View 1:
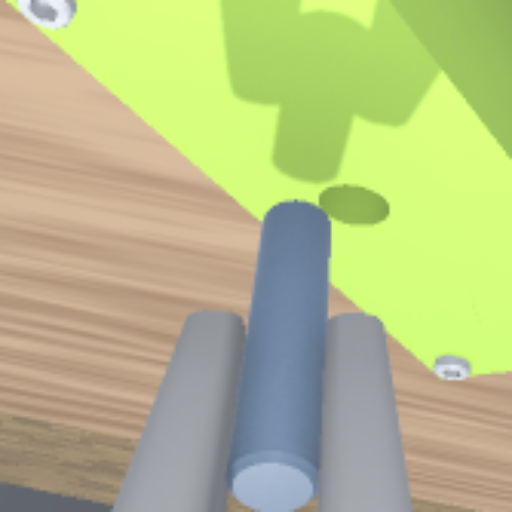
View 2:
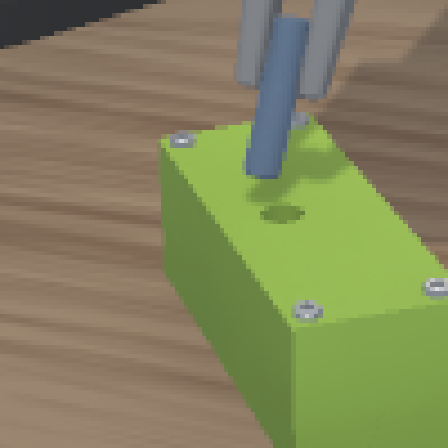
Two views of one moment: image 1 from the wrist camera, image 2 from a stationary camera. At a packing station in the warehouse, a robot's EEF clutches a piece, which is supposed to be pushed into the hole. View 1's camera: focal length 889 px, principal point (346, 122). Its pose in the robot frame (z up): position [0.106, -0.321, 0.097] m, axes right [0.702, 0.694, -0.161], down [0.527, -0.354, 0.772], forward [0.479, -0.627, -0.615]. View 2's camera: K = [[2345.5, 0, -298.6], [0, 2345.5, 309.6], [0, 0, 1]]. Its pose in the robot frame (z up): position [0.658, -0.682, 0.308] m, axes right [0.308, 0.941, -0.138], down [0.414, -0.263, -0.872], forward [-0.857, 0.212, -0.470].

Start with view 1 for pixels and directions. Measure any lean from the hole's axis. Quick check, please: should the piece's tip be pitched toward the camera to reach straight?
Yes
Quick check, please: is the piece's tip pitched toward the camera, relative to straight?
No
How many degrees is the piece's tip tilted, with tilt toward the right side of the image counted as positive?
-6°
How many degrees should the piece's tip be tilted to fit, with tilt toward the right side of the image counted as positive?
6°
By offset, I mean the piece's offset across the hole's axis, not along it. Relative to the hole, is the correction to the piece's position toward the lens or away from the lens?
Away from the lens
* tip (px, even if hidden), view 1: (297, 223)
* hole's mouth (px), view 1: (353, 205)
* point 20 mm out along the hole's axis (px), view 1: (330, 329)
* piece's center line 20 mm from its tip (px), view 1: (287, 329)
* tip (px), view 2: (260, 176)
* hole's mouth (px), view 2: (282, 213)
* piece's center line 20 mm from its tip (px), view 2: (276, 100)
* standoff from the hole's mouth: 8 mm
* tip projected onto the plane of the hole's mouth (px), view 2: (261, 202)
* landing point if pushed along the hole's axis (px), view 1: (307, 179)
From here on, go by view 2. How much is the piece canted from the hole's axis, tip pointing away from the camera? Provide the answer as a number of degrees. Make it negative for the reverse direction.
-16
